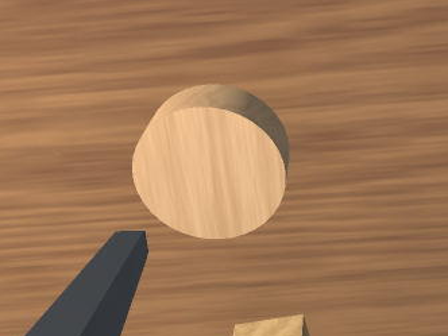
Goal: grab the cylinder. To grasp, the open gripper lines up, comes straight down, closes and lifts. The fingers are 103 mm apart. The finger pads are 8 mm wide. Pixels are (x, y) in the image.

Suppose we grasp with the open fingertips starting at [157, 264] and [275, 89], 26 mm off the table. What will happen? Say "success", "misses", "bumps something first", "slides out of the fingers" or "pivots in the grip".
misses
